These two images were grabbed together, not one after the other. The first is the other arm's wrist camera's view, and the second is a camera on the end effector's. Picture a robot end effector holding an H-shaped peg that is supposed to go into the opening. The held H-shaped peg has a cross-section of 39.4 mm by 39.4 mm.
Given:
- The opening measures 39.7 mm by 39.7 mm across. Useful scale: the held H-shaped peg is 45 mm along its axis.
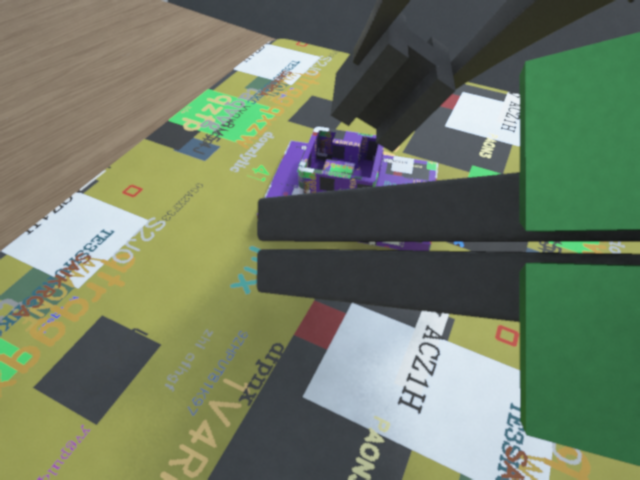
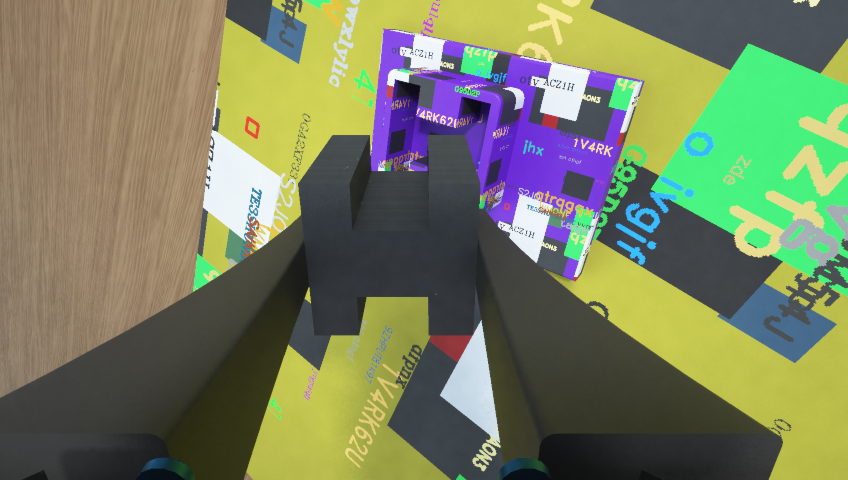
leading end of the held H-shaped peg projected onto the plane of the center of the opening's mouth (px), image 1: x=358, y=163
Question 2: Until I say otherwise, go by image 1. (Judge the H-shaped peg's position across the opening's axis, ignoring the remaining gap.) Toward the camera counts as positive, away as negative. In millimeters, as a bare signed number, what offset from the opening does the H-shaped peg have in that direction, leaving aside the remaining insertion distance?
9
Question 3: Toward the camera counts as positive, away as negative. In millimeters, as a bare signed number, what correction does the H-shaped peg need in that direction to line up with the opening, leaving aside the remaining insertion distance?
-9
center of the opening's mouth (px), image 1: x=343, y=152
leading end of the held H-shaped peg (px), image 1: x=363, y=112
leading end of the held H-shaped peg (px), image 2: x=400, y=197
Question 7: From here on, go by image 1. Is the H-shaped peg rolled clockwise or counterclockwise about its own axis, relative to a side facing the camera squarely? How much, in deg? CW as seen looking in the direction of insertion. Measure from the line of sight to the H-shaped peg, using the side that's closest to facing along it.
21° counterclockwise
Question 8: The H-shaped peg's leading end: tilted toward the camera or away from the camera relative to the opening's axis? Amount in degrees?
3° away
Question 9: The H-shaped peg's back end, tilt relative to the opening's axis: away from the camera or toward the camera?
toward
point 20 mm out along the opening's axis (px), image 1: x=345, y=124
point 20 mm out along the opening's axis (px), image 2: x=401, y=155
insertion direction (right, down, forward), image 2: [0.53, -0.31, 0.79]
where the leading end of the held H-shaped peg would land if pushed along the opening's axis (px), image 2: x=453, y=174
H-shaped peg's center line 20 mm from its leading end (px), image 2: x=397, y=222
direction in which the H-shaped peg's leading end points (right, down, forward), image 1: [-0.54, 0.50, 0.68]
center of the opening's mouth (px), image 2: x=432, y=145
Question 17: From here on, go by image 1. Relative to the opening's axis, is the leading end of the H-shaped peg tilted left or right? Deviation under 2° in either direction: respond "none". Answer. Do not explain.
left
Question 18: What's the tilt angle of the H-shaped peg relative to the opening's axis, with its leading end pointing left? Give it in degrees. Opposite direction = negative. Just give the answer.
+32
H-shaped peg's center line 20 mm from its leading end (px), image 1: x=387, y=85
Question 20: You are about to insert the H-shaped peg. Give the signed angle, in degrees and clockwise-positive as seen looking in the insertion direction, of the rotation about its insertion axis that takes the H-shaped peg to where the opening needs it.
+9°
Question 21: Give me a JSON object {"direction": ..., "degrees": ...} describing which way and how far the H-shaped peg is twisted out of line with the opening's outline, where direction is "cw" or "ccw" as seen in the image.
{"direction": "ccw", "degrees": 9}
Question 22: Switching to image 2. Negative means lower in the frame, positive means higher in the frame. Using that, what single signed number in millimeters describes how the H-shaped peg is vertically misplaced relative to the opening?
-13 mm
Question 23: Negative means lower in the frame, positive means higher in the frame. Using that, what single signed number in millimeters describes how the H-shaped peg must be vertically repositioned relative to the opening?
+13 mm
